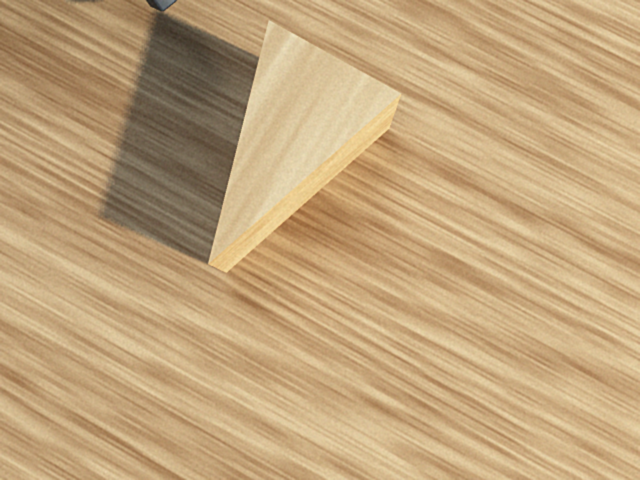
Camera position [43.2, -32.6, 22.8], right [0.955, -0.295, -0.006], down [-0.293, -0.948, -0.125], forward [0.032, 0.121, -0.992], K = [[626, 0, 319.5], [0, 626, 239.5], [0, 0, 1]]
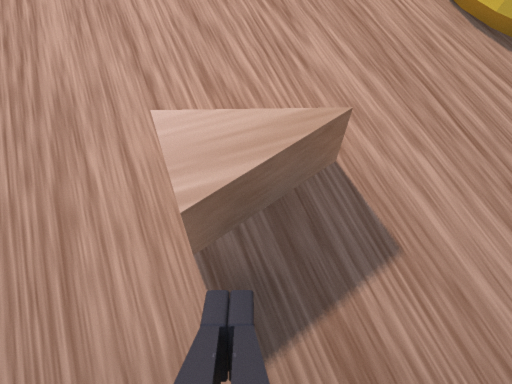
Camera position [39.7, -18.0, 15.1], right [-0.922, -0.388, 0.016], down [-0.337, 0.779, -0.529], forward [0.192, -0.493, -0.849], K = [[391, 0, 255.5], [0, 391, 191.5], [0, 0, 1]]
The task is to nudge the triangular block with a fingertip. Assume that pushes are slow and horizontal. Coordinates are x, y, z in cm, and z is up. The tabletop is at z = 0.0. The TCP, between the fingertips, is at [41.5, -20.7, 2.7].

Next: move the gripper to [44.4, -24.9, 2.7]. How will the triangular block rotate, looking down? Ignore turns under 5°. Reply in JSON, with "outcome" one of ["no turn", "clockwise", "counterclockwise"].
{"outcome": "clockwise"}

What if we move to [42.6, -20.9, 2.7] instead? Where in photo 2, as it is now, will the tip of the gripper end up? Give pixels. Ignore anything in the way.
[201, 296]

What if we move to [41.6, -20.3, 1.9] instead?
[223, 330]
